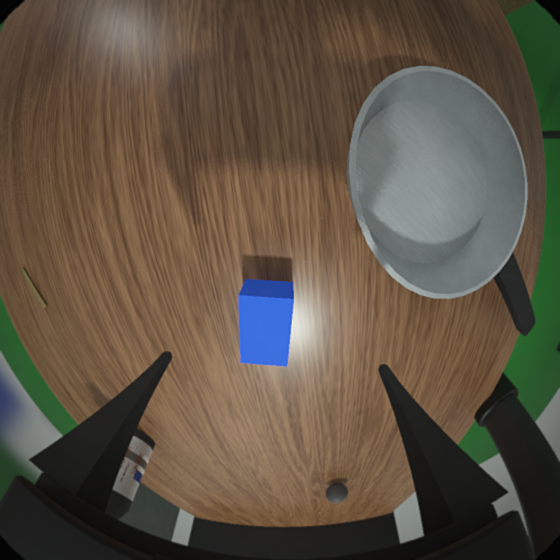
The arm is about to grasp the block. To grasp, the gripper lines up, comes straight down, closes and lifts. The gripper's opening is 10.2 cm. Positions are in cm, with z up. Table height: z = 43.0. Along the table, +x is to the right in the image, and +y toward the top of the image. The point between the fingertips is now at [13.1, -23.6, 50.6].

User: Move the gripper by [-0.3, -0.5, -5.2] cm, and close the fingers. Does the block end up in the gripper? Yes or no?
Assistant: Yes
